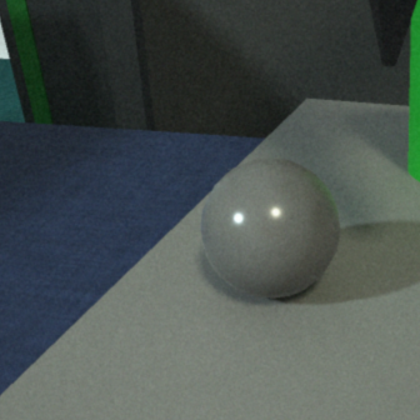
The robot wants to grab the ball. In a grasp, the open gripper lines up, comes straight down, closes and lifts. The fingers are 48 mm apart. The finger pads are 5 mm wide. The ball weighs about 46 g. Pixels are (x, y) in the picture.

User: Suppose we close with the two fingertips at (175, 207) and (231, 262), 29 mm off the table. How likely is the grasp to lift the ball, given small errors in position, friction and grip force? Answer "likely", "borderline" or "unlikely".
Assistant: unlikely
